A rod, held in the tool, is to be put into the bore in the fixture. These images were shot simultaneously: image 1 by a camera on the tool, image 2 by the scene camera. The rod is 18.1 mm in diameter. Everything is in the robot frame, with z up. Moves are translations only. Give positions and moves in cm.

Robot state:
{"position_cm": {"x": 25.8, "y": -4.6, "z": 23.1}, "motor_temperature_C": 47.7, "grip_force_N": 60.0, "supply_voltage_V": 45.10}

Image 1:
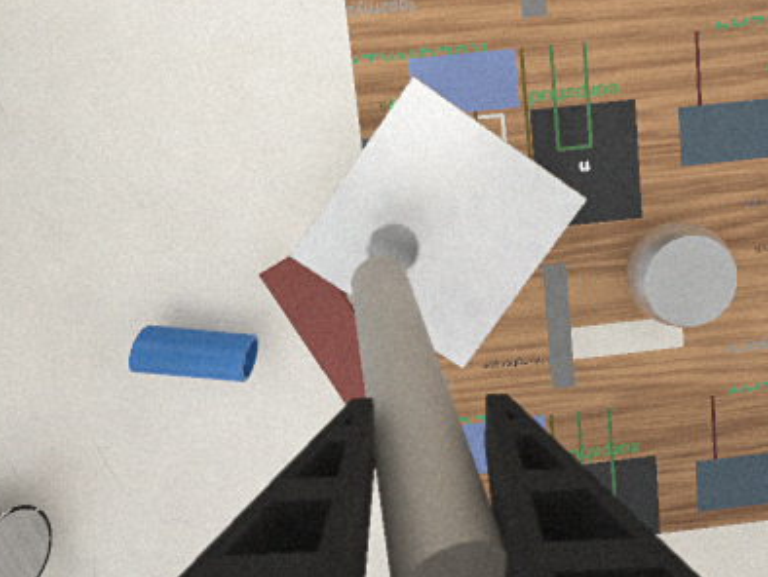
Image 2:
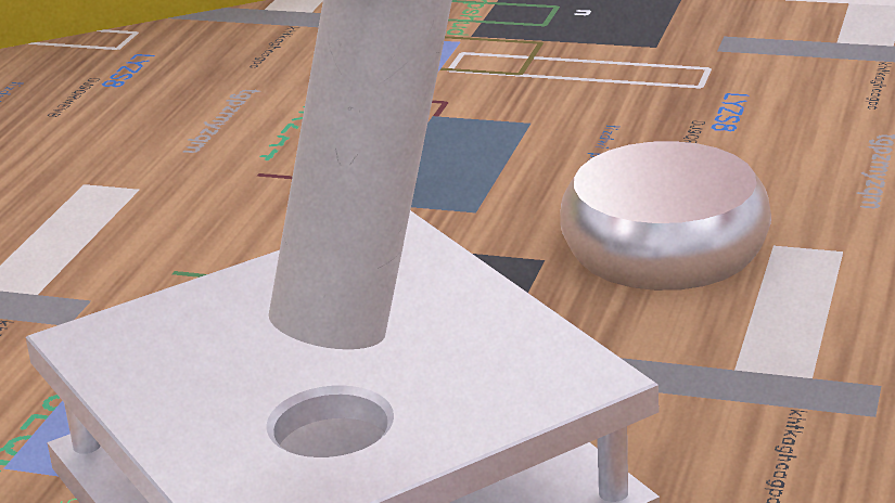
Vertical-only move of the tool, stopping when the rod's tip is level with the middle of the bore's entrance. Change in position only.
{"x": 0.0, "y": 0.0, "z": -2.0}
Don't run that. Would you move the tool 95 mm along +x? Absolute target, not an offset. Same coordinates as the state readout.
{"x": 35.3, "y": -4.6, "z": 23.1}
